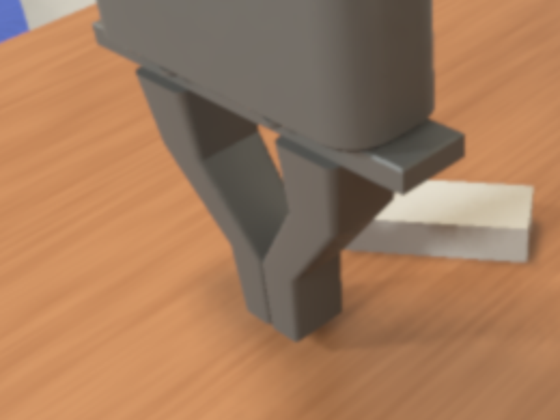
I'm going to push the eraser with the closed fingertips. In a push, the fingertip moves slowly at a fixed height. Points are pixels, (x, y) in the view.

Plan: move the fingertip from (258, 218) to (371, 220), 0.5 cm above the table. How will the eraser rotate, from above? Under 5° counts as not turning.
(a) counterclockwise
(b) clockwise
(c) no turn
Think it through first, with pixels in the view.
In the view, it goes mostly right.
The center of mass is at (438, 218).
The push's line passes through the center of mass.
Pushing right, through the center of mass, slides it with almost no turn.
Answer: c
